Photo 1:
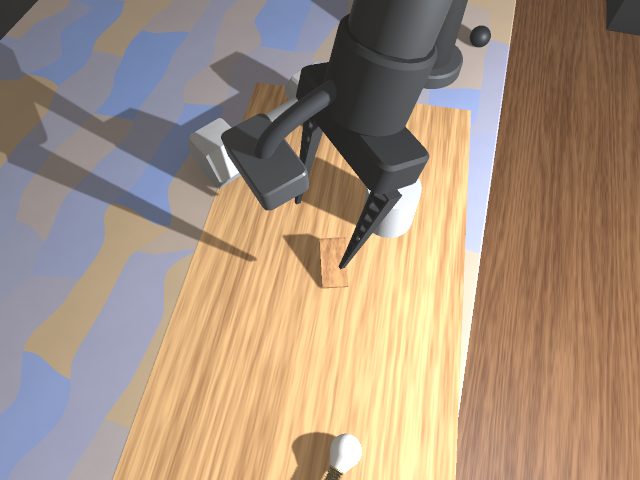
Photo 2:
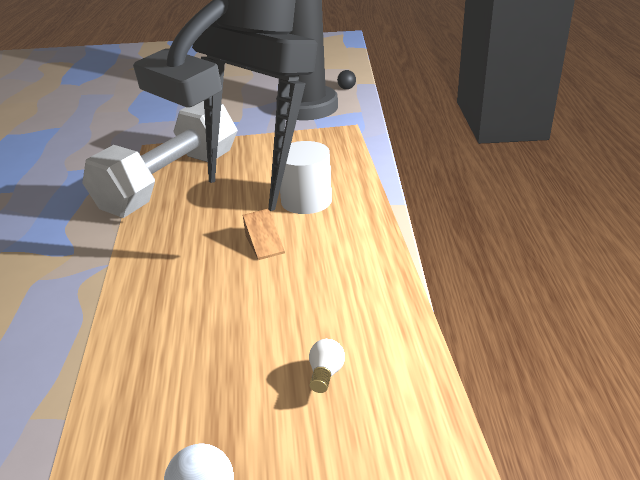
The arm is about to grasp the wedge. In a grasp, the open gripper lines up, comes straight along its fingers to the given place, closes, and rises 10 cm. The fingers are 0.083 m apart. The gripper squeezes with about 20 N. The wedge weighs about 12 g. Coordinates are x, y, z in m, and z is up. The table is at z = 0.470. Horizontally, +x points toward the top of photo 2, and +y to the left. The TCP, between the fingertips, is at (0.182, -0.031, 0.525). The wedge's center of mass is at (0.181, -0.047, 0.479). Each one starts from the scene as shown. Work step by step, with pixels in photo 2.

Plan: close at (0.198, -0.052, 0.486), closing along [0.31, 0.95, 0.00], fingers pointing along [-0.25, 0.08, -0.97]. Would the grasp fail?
Open fingertips: (230, 213) and (305, 224)
Their height above the table: 0.016 m
Way in: clear.
The fingers overlap it by 0.011 m from their tips.
They only catch its edge, so the first finger pushes it aside.
Answer: Yes.

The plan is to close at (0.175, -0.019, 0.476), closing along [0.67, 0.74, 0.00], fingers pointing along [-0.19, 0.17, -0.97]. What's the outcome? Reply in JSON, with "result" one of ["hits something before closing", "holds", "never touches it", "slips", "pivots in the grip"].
Open fingertips: (208, 227) and (262, 256)
Their height above the table: 0.006 m
Way in: clear.
The fingers overlap it by 0.005 m from their tips.
They meet a corner or a slope.
That's too steep for friction to hold.
Answer: {"result": "slips"}
